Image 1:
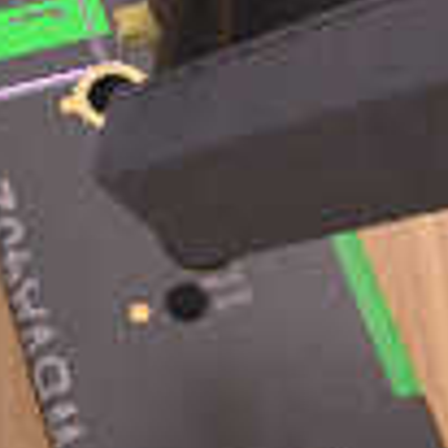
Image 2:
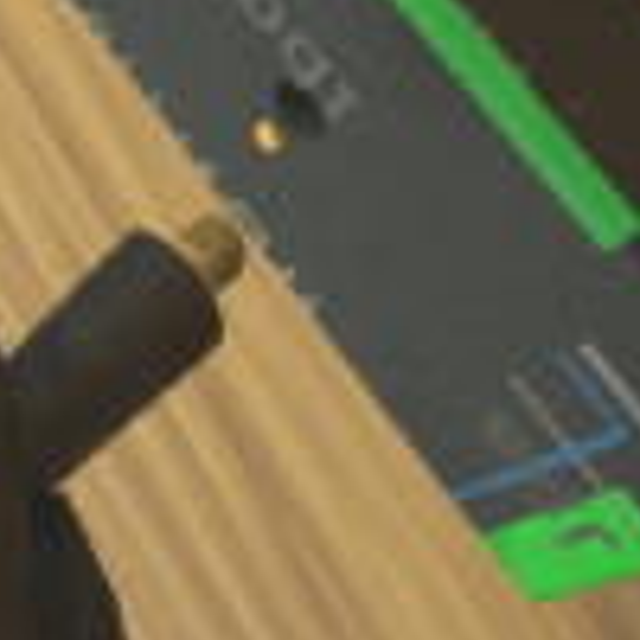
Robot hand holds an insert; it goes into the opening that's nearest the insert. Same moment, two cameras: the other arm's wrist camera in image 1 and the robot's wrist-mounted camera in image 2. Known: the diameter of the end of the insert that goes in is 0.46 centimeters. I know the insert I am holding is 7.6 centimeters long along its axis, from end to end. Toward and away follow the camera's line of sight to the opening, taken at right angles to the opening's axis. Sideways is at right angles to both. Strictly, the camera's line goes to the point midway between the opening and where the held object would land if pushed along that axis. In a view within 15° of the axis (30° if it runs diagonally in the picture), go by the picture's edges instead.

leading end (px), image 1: [206, 261]
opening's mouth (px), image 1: [187, 302]
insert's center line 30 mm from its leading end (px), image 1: [195, 77]
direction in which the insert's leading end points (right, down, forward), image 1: [0.05, 0.41, 0.91]
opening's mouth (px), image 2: [299, 111]
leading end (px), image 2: [227, 237]
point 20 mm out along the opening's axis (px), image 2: [115, 274]
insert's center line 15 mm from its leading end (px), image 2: [77, 379]
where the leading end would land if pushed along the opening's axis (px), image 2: [334, 139]
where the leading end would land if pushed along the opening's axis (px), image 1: [206, 321]
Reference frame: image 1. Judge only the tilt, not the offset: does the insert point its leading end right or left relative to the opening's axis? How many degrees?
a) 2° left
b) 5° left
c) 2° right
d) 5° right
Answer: c
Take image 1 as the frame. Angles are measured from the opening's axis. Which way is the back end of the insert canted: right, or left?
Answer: It's canted left.
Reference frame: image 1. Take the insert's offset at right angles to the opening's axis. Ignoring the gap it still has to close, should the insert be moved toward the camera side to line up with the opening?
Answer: No
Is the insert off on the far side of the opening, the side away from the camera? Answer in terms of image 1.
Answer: No
